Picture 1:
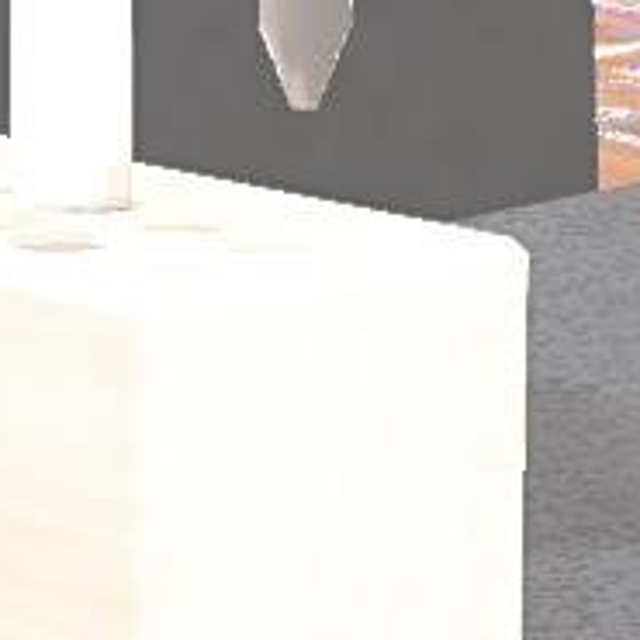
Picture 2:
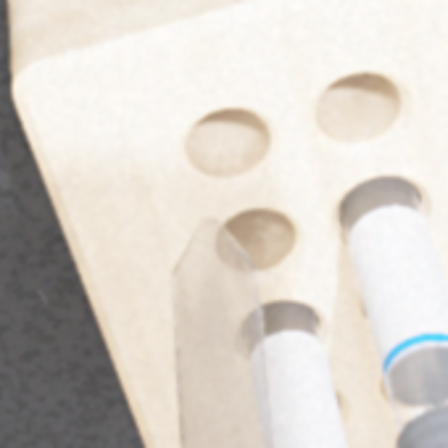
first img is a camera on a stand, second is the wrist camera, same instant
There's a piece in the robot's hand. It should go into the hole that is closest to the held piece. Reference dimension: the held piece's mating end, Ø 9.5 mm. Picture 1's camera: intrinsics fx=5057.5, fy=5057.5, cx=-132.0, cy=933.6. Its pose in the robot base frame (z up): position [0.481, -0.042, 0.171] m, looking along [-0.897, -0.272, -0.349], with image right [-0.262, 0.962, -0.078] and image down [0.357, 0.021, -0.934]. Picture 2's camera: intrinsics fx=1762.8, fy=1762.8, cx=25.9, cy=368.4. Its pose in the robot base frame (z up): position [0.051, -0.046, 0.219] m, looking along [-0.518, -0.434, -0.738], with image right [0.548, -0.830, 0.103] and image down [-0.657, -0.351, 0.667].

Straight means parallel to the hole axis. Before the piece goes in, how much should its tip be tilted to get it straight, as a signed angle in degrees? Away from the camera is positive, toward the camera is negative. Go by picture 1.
+6°
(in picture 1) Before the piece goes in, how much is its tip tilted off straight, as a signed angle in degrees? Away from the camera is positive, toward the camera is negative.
-6°
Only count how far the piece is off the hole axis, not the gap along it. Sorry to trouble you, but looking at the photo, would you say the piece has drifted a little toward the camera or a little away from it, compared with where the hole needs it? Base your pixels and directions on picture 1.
away
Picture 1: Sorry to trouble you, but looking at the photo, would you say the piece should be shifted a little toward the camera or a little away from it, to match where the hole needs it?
toward
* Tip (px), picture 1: (304, 109)
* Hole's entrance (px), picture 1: (270, 243)
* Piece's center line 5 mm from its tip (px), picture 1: (304, 59)
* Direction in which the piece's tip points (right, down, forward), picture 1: [0.01, 0.98, 0.21]
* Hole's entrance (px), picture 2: (229, 148)
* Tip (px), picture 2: (209, 224)
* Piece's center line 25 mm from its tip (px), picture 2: (223, 395)
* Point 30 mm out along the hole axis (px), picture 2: (263, 318)
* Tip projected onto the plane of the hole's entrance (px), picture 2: (196, 151)
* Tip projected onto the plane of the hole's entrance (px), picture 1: (303, 240)
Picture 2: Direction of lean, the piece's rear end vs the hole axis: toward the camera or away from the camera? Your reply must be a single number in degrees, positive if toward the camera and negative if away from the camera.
-5
